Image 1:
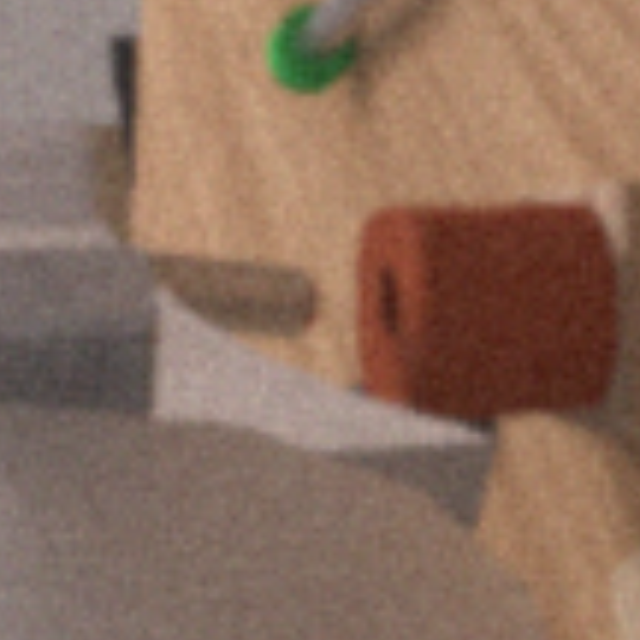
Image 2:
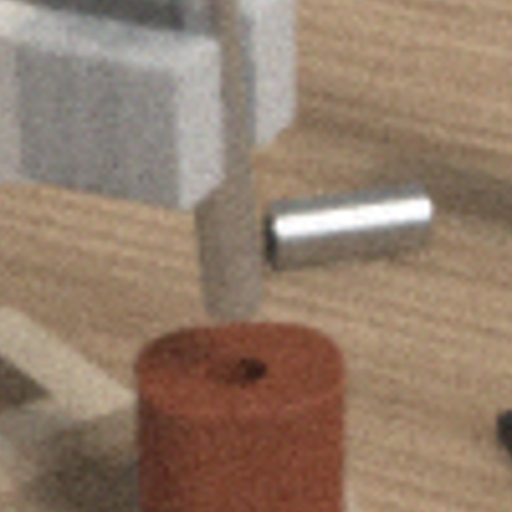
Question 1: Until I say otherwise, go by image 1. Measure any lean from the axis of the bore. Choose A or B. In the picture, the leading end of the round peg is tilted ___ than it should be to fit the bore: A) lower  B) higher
A
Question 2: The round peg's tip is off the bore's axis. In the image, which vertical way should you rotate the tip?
Up
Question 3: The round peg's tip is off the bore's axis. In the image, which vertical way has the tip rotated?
Down
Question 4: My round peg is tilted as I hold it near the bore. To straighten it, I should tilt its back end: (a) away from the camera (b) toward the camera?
a
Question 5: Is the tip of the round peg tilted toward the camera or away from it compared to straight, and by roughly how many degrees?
Away from the camera, 5°
